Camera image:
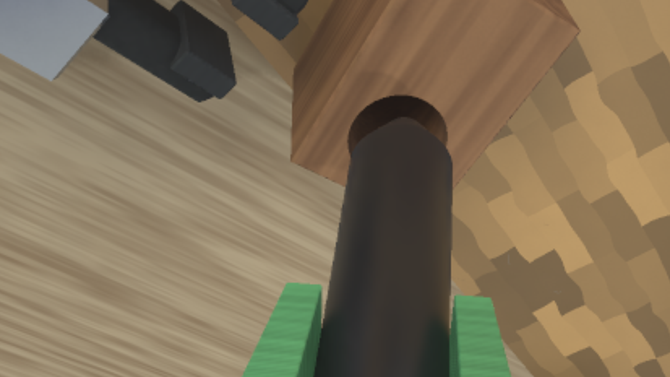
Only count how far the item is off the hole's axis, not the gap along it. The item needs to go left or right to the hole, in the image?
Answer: Left
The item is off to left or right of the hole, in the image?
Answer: Right
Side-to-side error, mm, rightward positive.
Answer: 1.9 mm
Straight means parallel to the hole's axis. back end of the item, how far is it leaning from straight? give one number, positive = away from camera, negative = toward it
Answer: +2.6°
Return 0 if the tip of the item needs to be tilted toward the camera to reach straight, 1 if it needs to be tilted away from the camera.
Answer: 1
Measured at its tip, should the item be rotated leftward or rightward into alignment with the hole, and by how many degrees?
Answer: Leftward, 8.9°
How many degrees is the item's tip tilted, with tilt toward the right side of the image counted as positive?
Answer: 8.9°
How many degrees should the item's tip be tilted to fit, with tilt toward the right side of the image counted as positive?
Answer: -8.9°
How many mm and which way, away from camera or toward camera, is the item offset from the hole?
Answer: 7.7 mm toward the camera.
